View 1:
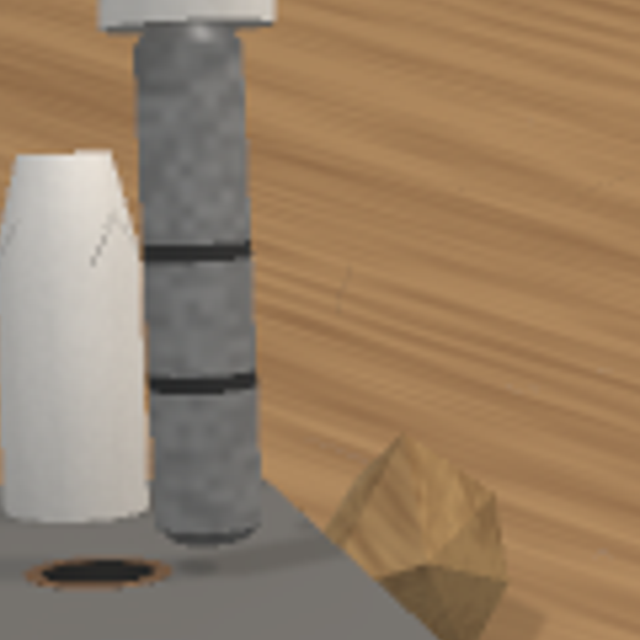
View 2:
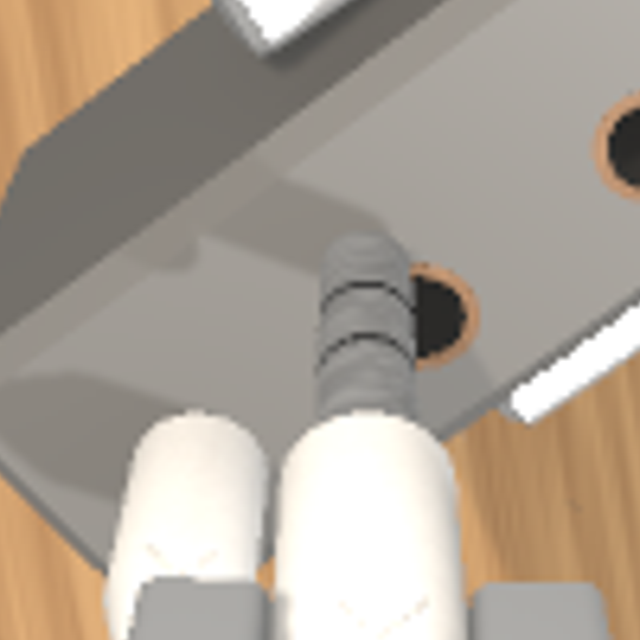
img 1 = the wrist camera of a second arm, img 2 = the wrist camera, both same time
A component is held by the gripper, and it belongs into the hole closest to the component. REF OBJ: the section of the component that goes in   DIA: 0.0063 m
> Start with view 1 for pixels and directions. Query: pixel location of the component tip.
(209, 537)
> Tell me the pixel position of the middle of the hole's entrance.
(98, 573)
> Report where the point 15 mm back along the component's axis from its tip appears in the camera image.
(198, 285)
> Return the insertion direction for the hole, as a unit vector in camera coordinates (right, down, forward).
[0.03, 1.00, -0.06]
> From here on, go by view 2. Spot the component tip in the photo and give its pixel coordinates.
(365, 263)
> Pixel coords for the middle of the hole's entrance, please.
(419, 317)
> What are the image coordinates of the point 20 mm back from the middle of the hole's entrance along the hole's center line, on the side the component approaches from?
(423, 459)
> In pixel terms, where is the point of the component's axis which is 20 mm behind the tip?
(367, 403)
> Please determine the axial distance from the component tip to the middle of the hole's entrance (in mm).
2
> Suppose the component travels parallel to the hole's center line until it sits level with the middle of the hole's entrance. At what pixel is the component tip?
(365, 252)
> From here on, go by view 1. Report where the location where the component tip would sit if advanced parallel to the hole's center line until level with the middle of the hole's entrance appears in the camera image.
(210, 568)
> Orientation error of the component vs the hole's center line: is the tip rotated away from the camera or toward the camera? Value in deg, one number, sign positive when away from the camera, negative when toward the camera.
1
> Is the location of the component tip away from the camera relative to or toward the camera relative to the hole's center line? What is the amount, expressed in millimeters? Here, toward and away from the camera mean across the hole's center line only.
0 mm
